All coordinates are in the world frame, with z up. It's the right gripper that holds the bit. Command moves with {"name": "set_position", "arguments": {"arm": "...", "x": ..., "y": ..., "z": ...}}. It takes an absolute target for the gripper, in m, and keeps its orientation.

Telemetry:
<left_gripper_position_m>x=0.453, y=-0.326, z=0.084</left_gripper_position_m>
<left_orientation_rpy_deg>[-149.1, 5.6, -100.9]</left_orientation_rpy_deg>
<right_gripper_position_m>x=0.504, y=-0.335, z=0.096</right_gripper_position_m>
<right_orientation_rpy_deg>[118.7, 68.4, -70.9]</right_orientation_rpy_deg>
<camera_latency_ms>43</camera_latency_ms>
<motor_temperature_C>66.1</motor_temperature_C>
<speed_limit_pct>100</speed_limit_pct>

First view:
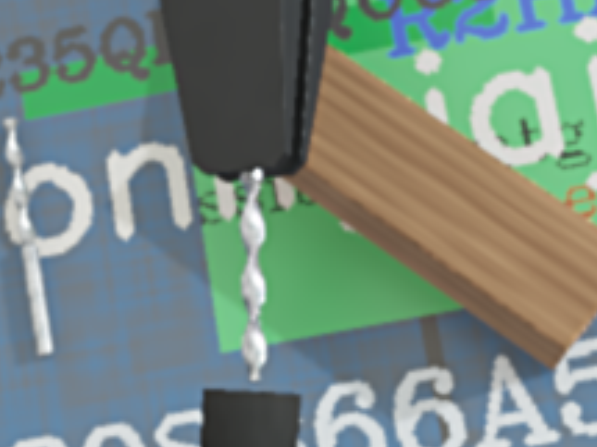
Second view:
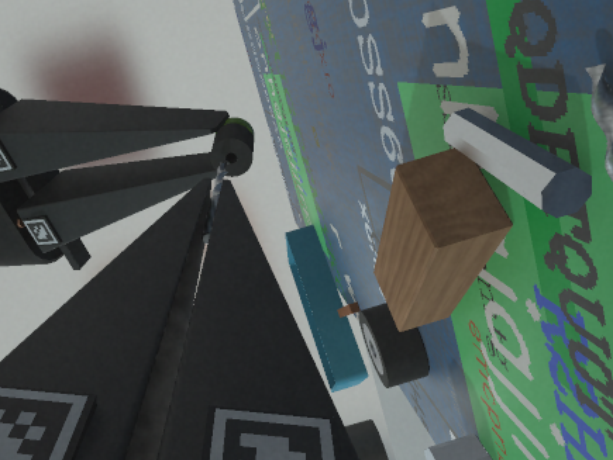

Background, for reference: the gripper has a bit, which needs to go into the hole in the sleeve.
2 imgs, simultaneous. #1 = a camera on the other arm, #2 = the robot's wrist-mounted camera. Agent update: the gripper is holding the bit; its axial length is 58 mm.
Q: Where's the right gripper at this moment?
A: x=0.504, y=-0.335, z=0.096

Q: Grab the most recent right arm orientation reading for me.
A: [118.7, 68.4, -70.9]
